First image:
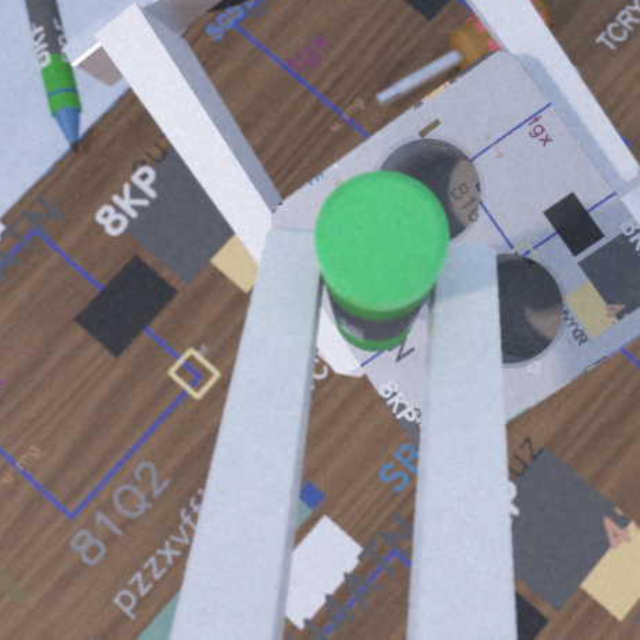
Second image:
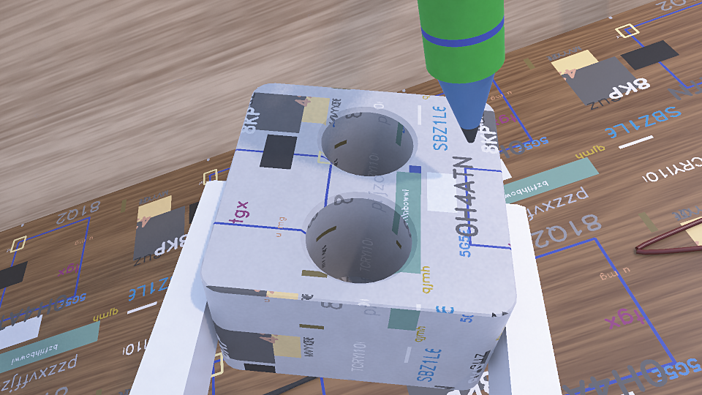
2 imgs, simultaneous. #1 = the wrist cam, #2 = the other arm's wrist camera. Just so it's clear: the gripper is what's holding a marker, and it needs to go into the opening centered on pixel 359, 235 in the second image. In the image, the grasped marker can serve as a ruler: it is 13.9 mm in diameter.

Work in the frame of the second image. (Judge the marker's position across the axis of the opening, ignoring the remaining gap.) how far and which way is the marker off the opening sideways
18.7 mm right
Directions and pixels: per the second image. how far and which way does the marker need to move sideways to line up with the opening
18.7 mm left
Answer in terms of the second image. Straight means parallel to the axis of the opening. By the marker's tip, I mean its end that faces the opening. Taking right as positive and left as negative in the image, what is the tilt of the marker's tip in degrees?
14°
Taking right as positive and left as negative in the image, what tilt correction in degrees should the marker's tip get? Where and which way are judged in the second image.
-14°
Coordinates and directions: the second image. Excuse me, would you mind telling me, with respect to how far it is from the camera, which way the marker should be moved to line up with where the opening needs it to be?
Nearer the camera
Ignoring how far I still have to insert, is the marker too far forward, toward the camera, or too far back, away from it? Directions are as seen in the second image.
It's too far back.
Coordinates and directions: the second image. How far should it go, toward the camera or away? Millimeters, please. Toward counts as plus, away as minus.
+19.0 mm
